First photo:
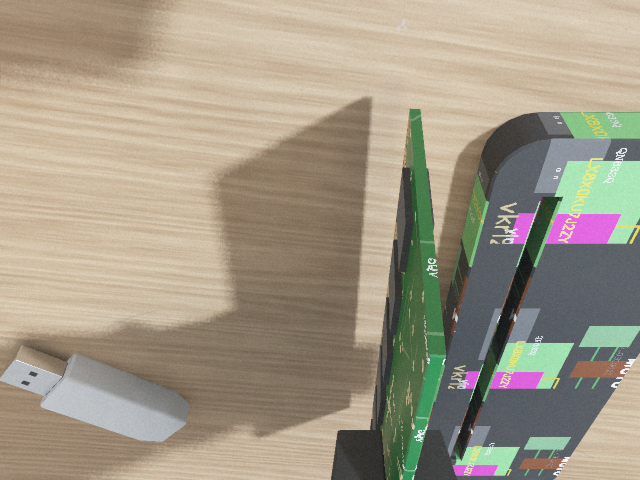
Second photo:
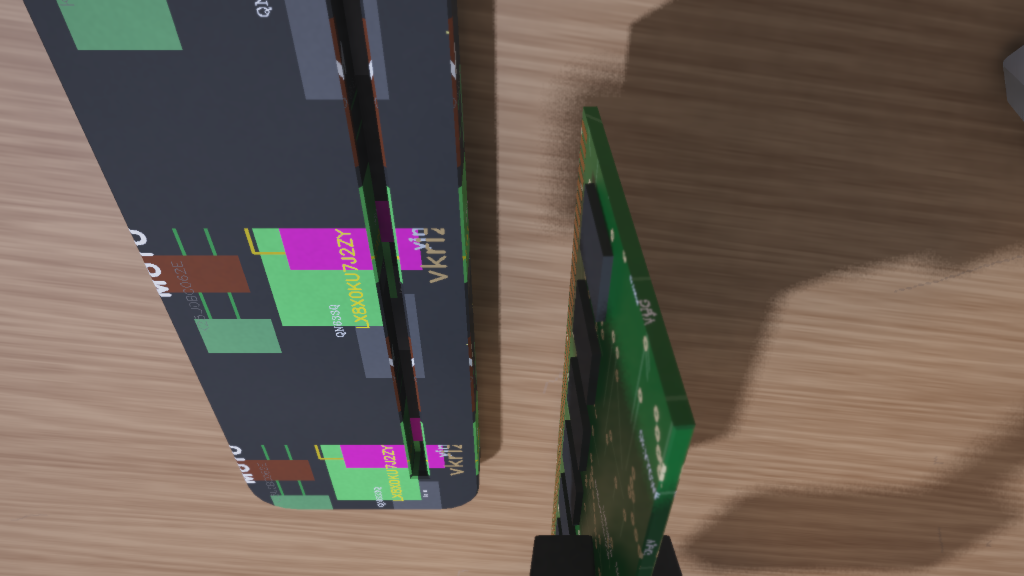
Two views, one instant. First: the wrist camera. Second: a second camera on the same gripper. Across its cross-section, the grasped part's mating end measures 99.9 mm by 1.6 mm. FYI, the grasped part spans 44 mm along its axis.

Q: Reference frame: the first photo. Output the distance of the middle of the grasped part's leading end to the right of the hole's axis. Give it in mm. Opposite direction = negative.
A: -20.4
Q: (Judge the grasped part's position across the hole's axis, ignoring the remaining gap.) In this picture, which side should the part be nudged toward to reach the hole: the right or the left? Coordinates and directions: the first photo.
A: It should be nudged toward the right.
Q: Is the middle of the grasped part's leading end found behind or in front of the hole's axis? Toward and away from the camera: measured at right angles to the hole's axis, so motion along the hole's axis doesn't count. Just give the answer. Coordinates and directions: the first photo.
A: In front
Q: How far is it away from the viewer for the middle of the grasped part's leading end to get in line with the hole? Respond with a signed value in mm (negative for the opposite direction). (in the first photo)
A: 25.9
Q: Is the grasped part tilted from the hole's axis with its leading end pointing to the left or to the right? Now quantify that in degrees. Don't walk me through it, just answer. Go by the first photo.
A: 4° right
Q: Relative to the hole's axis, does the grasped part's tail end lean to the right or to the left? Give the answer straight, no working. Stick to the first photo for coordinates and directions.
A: Left
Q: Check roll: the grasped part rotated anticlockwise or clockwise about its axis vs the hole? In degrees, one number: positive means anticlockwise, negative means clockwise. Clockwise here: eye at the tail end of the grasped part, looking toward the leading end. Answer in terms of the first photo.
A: 0
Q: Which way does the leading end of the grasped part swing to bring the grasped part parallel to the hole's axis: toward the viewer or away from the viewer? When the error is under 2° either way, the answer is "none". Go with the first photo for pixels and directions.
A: none
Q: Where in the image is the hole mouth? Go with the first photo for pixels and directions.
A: [490, 364]
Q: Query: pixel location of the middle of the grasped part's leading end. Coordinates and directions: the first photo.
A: [387, 318]
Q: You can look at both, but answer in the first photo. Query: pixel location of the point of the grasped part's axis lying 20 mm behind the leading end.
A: [388, 404]
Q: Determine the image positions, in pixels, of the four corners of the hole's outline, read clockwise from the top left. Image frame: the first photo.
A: [540, 203], [558, 203], [461, 459], [450, 459]
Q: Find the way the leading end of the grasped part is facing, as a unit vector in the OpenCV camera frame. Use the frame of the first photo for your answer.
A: [0.07, -0.69, 0.72]
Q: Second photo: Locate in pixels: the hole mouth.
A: [389, 285]
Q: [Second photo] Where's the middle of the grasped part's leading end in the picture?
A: [566, 385]
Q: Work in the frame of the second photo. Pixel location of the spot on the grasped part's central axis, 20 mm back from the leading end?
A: [585, 496]
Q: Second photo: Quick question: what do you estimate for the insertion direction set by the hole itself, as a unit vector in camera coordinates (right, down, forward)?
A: [0.00, -0.69, 0.72]
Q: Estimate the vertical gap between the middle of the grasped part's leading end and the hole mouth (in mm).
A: 2.2
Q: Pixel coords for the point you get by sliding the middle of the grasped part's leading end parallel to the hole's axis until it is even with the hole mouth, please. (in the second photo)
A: [566, 374]
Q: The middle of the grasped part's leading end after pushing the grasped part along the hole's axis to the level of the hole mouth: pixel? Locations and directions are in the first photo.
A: [386, 310]
